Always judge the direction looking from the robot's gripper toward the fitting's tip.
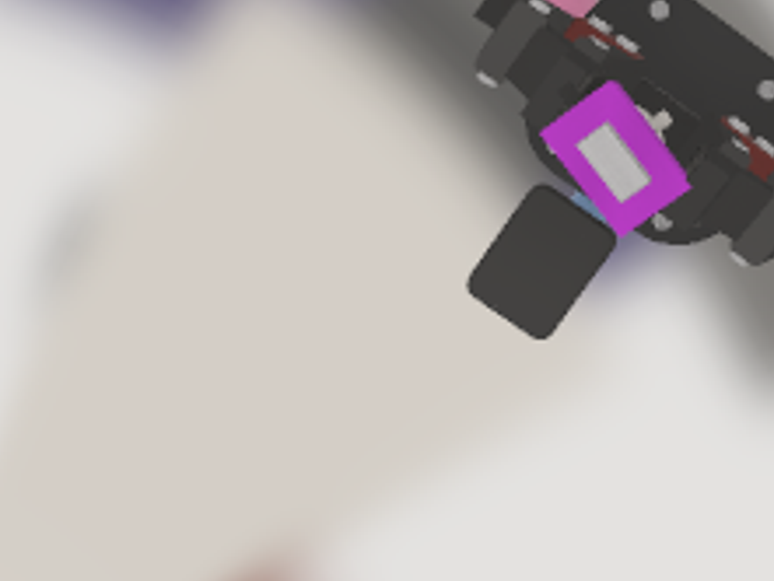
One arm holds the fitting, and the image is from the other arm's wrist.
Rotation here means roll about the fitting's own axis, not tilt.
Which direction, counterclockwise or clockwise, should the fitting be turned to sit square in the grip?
Clockwise
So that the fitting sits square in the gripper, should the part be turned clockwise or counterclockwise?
Clockwise
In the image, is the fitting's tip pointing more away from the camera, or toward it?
Toward
